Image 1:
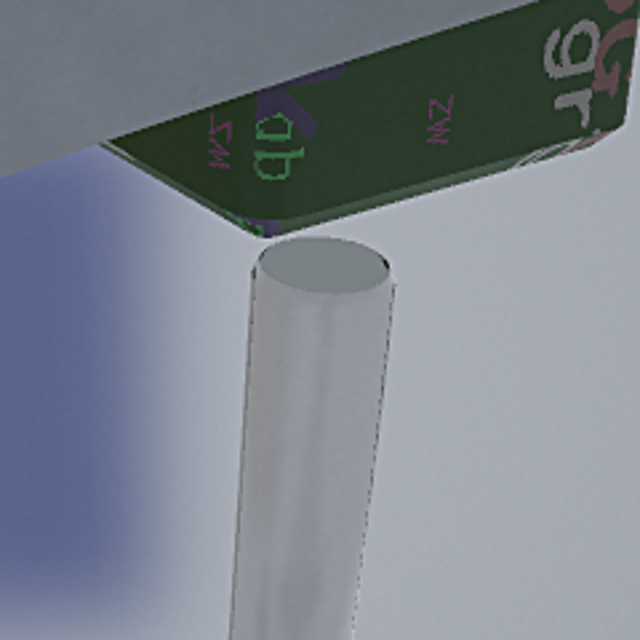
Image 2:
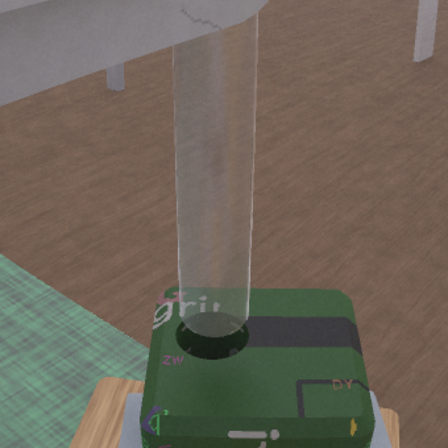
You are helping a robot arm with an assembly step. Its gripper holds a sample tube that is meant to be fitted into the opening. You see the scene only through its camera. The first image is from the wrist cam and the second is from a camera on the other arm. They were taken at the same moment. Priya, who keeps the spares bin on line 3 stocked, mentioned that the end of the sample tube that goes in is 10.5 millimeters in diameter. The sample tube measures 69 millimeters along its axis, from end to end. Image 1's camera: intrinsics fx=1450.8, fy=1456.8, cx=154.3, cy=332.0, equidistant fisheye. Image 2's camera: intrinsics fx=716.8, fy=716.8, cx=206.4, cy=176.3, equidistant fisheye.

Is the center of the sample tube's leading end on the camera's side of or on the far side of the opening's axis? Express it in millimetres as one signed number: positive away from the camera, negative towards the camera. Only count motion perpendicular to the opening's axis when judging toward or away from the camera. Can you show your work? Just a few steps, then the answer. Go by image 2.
Image 2: leading end at (214, 316), opening at (212, 334)
Image 1: leading end at (324, 264), opening at (394, 140)
Let g be the gap along the axis, d the offset away from image 2's camera, and s the offset to the right in image 2
s ≈ 0.3 mm
In image 2 it looks 2.8 mm out along the axis: 0.75 g + 0.66 d = 2.8
In image 1 it looks 9.3 mm out along the axis: 0.93 g - 0.24 d - 0.26 s = 9.3
Solving: g = 8.6 mm, d = -5.6 mm
Answer: -5.6

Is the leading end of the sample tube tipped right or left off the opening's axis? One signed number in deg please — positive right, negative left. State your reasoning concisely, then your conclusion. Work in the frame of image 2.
Leading end at (214, 316)
30 mm back along its center line: (214, 140)
If it were straight, that would be at (215, 139)
The difference has a component of 0.6 px left
At about 7.62 px/mm, that's 0.6 / 7.62 = 0.1 mm
Its tail end leans asin(0.1 / 30) = 0° that way
Answer: 0

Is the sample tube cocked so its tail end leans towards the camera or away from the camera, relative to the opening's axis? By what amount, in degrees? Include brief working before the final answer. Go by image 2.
Leading end at (214, 316)
30 mm back along its center line: (214, 140)
If it were straight, that would be at (215, 139)
The difference has a component of 1.2 px towards the camera
At about 3.31 px/mm, that's 1.2 / 3.31 = 0.4 mm
Its tail end leans asin(0.4 / 30) = 1° that way, so its leading end points away from the camera
Answer: towards, 1°
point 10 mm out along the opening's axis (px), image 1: (383, 266)
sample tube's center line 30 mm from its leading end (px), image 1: (295, 594)
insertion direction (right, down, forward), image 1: [0.01, -0.88, -0.48]
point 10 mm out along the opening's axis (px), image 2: (212, 287)
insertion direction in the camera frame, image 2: [0.00, 0.88, 0.48]
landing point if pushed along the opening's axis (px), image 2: (213, 357)
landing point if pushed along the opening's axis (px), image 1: (332, 153)

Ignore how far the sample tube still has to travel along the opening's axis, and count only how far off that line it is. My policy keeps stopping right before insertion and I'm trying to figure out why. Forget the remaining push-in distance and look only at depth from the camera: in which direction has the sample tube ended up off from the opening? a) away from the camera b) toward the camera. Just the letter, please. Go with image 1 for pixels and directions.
b
